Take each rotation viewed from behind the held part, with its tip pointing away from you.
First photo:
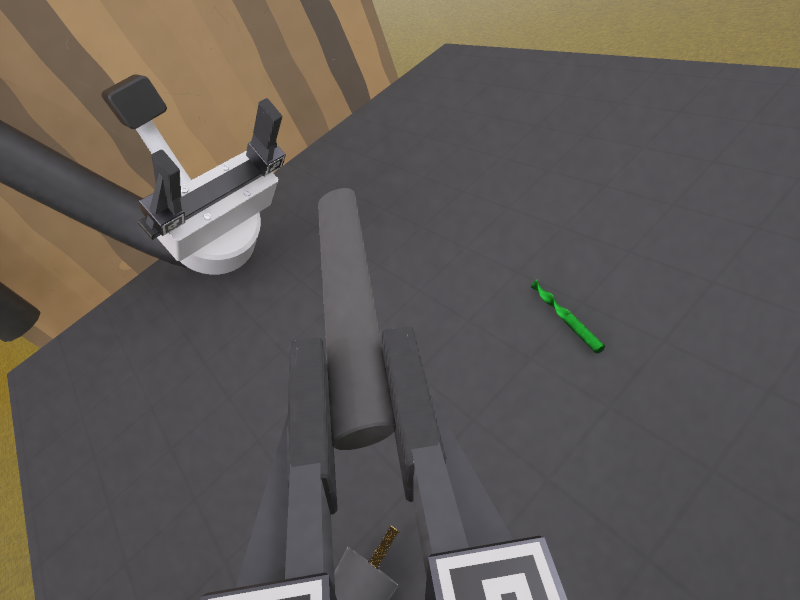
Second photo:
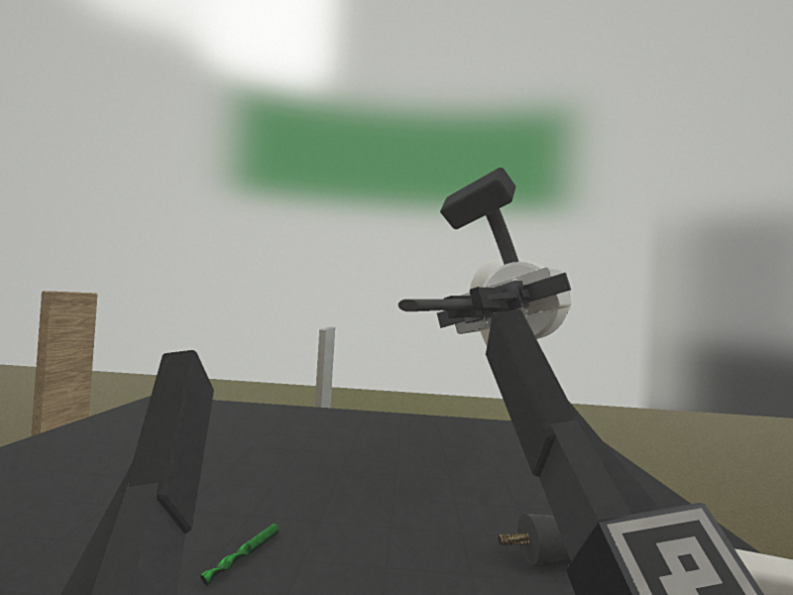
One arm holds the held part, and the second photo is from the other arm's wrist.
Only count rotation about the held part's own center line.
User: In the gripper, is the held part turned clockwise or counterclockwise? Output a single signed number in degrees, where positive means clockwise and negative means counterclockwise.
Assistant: -19
